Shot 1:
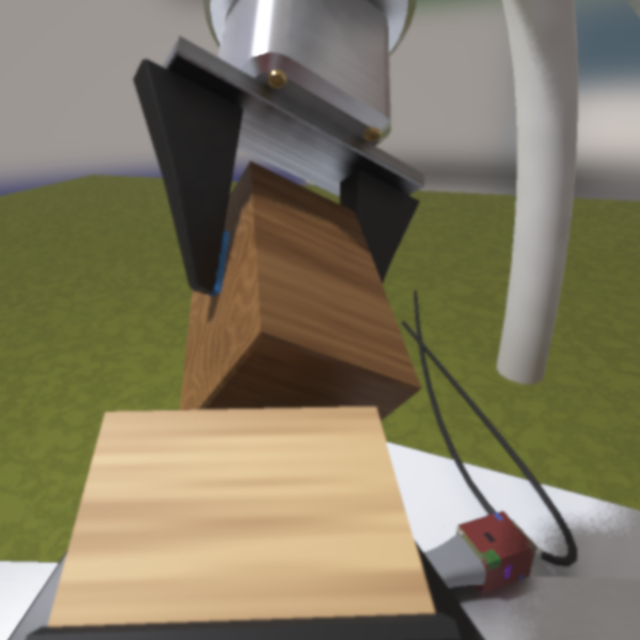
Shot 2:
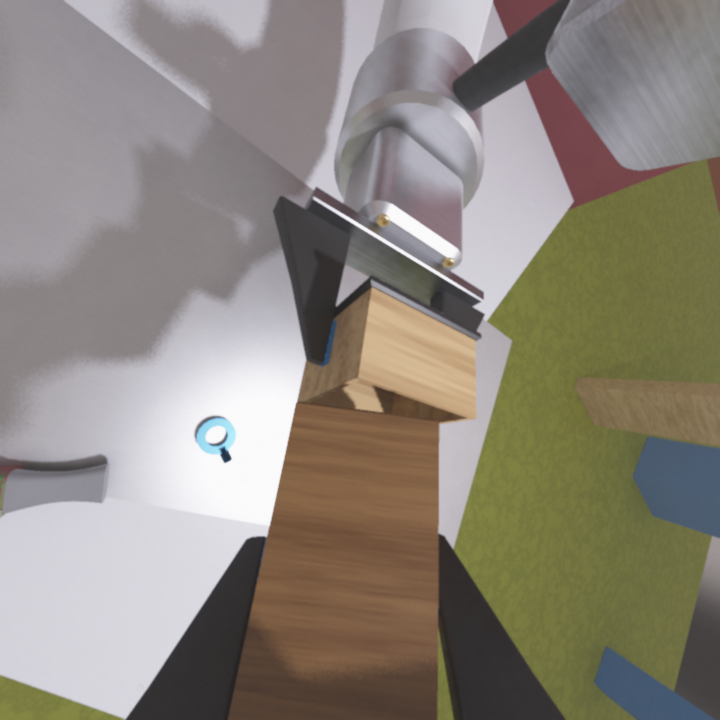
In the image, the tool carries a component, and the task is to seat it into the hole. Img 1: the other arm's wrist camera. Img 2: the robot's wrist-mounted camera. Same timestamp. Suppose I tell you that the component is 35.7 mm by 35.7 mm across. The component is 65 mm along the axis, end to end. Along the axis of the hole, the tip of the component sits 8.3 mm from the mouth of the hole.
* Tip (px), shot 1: [294, 416]
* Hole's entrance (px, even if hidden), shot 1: [242, 478]
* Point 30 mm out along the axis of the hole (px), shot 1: [241, 359]
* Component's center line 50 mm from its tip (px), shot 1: [276, 260]
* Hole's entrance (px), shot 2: [379, 411]
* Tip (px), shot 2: [362, 425]
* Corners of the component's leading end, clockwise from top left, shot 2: [299, 401], [435, 419], [407, 443], [310, 430]
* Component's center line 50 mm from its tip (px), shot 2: [338, 640]
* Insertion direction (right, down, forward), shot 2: [0.14, -0.91, 0.40]
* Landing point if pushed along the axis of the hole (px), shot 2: [366, 399]
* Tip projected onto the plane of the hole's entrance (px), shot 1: [299, 455]

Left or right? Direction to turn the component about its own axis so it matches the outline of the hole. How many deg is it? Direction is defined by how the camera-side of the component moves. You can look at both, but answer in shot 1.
Left, 28 degrees

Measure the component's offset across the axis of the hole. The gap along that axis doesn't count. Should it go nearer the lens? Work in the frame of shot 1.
No

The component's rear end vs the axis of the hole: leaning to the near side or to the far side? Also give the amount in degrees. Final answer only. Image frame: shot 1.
Near side, 2 degrees

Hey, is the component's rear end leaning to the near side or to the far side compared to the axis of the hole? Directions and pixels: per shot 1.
Near side

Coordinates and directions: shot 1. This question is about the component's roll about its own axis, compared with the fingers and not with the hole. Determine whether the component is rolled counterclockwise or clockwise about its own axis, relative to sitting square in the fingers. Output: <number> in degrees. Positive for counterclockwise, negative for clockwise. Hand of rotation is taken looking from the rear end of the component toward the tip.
-2
